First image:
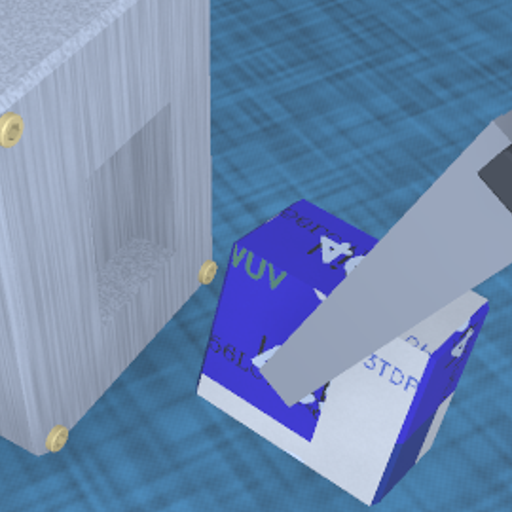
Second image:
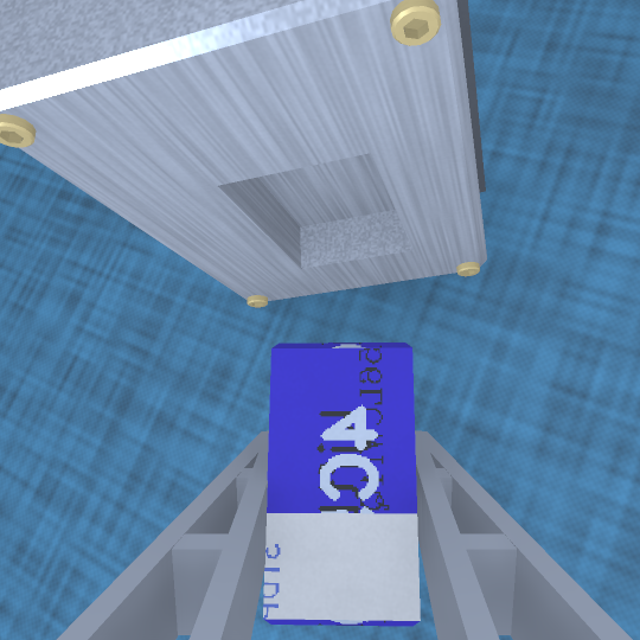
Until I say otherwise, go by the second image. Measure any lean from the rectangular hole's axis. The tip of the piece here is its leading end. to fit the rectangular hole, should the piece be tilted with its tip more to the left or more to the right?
left
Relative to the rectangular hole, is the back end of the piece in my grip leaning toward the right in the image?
No
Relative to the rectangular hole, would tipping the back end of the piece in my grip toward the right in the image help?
Yes
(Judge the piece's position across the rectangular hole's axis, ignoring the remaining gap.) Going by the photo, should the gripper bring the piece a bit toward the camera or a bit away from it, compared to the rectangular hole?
A bit toward the camera, 8.0 mm.
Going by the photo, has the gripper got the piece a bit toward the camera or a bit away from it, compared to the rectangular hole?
A bit away from the camera, 8.0 mm.
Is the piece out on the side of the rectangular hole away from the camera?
Yes
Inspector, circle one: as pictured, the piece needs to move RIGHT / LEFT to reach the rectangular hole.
Left
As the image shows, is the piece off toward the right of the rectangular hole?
Yes
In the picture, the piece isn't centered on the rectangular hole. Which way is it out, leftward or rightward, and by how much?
Rightward, 2.2 mm
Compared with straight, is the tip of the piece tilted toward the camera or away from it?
The tip is tilted 5° toward the camera.
